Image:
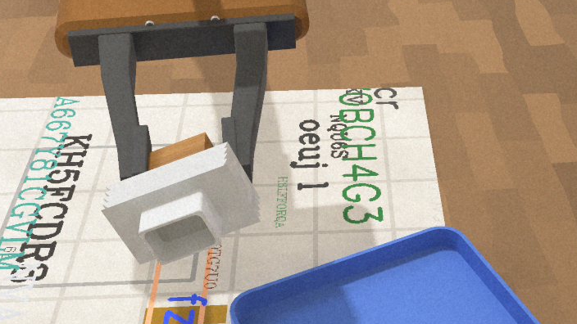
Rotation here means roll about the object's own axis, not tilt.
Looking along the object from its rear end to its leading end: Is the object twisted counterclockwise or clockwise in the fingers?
Clockwise
